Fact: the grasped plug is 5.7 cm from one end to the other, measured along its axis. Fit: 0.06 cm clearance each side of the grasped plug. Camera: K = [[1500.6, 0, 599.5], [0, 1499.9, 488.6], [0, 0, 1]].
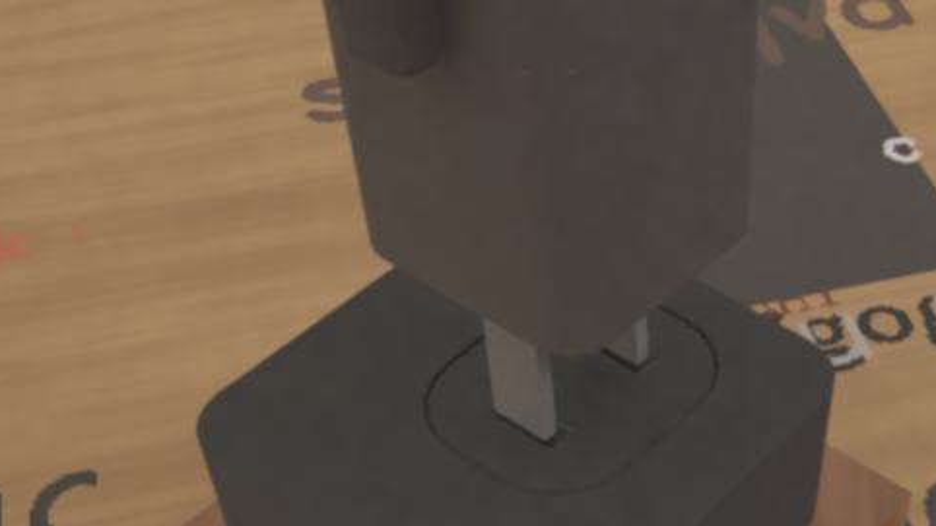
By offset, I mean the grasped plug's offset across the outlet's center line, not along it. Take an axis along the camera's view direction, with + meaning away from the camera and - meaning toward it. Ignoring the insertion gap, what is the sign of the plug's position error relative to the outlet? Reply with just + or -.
-
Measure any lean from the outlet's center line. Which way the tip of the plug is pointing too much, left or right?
It points too much to the right.
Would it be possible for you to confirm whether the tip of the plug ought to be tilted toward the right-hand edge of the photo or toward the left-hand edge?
It ought to be tilted toward the left-hand edge.
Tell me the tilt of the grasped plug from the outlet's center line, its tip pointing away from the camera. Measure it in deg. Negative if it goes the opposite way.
-2.0
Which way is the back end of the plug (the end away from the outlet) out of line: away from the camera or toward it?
Away from the camera
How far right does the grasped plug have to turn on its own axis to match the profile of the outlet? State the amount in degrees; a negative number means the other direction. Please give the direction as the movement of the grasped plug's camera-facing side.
1.2
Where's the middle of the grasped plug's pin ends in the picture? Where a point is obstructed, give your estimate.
(572,386)
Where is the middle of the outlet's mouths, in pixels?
(572,381)
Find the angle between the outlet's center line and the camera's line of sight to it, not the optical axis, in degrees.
44.8°
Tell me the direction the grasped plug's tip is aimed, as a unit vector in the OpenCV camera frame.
[0.04, 0.68, 0.74]
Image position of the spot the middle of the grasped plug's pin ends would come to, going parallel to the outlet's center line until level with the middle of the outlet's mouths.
(573,403)
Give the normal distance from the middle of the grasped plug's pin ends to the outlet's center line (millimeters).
2.8 mm
